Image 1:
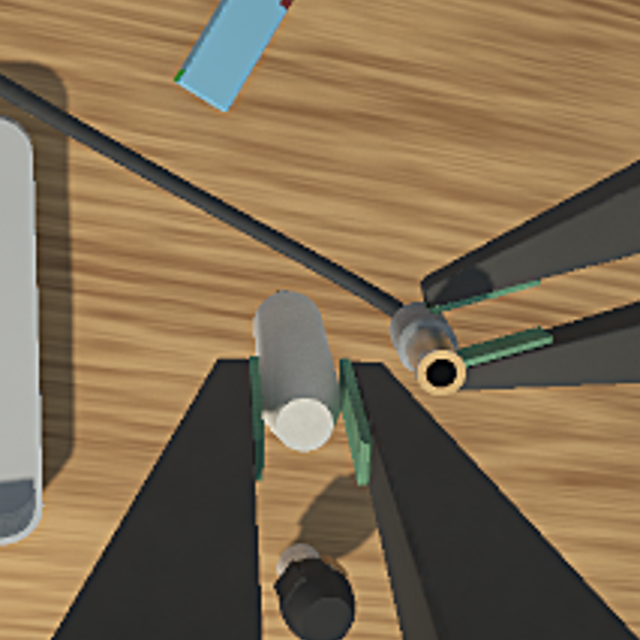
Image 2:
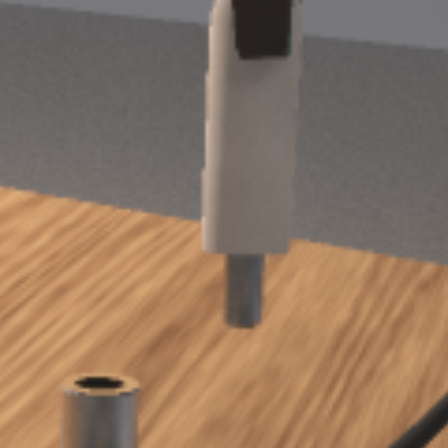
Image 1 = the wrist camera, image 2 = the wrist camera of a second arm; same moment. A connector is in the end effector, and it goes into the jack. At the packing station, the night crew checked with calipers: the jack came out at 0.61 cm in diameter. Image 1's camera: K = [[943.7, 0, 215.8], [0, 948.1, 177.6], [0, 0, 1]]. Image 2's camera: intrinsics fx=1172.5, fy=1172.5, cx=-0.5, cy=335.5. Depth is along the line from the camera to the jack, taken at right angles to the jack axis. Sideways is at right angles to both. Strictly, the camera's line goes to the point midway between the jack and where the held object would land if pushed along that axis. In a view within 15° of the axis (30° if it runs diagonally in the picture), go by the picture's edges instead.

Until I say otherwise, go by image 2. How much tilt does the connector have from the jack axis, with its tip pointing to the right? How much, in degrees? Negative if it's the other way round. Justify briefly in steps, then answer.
Tip at [241, 325]
30 mm back along its center line: [251, 111]
If it were straight, that would be at [251, 111]
The difference has a component of 0.0 px to the right
At about 7.47 px/mm, that's 0.0 / 7.47 = 0.0 mm
Its rear end leans asin(0.0 / 30) = 0° that way
Final answer: 0
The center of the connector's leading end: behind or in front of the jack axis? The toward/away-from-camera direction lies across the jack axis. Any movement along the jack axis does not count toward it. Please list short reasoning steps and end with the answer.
Image 2: tip at [241, 325], jack at [100, 383]
Image 1: tip at [284, 302], jack at [441, 373]
Let g be the gap along the axis, d the offset away from image 2's camera, and s the offset to the right in image 2
s ≈ 18.0 mm
In image 2 it looks 8.7 mm out along the axis: 0.96 g + 0.26 d - 0.02 s = 8.7
In image 1 it looks -20.0 mm across the axis (right is positive): -0.92 d + 0.38 s = -20.0
Solving: g = 1.5 mm, d = 29.2 mm
Final answer: behind
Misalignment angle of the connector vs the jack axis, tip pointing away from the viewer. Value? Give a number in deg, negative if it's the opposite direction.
0
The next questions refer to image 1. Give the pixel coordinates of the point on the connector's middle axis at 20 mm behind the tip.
[291, 343]
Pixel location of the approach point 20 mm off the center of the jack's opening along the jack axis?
[466, 421]
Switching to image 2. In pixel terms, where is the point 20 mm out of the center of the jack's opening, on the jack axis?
[103, 219]
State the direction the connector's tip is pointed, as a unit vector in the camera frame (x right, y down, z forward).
[0.00, 0.97, 0.23]
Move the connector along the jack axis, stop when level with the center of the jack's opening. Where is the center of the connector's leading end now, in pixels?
[241, 335]
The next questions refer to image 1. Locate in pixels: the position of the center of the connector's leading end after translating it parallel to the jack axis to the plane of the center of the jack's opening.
[283, 299]
